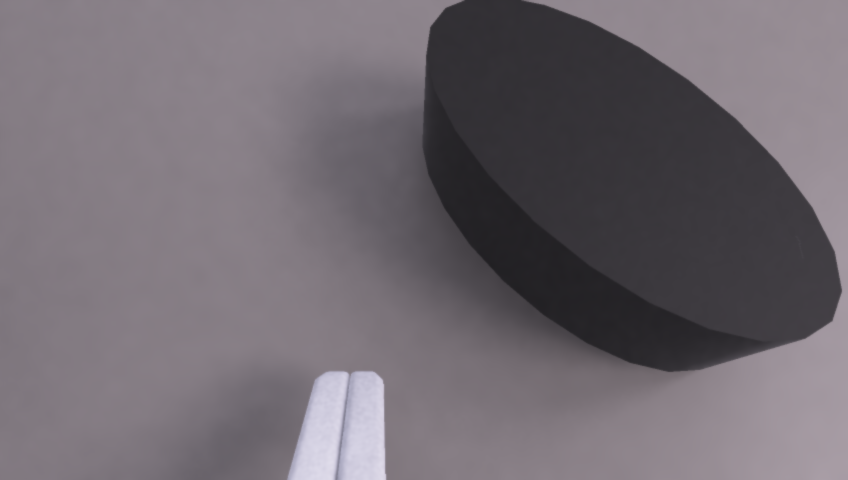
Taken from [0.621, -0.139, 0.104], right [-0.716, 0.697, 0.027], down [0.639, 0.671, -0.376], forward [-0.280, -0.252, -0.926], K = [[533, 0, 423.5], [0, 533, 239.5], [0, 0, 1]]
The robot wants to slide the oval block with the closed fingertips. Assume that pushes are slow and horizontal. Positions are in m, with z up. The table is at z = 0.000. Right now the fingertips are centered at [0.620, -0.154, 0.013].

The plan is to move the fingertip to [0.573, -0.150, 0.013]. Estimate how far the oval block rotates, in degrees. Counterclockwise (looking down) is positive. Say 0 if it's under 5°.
0

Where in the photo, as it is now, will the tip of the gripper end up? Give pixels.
[550, 218]

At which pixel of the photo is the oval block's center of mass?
[588, 188]

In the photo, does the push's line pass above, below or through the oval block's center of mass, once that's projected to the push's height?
Through it

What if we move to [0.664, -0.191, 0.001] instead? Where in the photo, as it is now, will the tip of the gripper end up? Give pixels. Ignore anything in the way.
[39, 415]

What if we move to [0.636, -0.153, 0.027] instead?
[250, 461]
